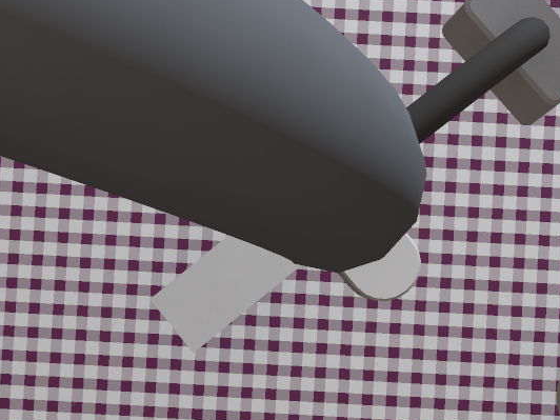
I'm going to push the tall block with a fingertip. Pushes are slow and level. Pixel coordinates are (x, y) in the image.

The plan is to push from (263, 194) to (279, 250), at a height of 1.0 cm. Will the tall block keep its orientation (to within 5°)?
No.
